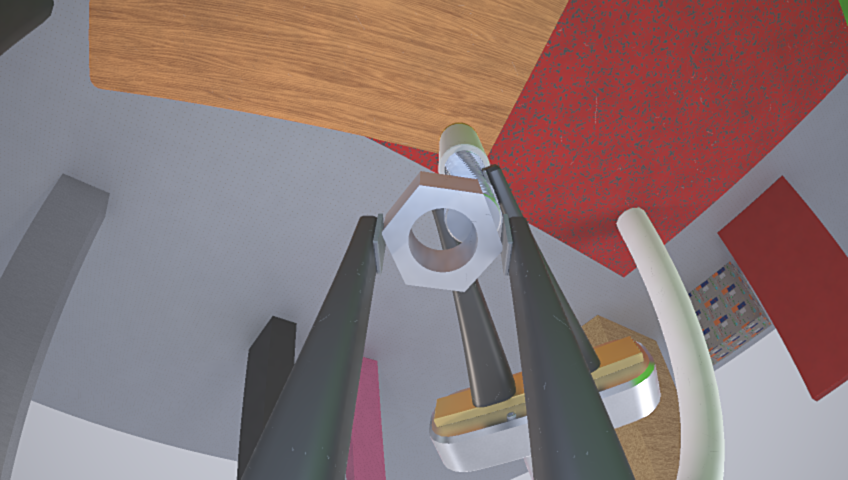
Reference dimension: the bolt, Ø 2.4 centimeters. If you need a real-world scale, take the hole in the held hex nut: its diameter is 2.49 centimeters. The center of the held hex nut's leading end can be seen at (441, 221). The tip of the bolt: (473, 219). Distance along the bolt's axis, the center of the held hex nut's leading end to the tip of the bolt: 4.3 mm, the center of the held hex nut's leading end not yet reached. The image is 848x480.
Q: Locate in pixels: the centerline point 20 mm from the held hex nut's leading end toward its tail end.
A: (443, 240)
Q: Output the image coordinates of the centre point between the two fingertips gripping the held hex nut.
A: (442, 229)
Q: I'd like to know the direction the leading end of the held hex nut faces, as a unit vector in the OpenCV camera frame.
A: [0.01, -0.39, 0.92]
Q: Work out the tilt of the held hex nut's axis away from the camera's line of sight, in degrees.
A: 20 degrees
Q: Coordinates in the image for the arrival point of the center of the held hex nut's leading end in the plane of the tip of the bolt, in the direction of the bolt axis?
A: (441, 217)
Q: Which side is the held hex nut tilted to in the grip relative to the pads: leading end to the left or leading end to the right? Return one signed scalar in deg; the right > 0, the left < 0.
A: -2
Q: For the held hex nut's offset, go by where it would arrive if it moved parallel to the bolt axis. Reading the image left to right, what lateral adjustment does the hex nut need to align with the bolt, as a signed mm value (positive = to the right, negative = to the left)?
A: +12.8 mm
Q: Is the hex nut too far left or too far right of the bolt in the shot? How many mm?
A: Left, 12.8 mm
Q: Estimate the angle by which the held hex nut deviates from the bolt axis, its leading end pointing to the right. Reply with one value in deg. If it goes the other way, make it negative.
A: -2
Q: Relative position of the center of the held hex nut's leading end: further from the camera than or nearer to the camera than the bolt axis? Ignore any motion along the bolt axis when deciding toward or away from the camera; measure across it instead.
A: nearer
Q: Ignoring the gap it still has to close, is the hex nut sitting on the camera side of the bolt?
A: Yes
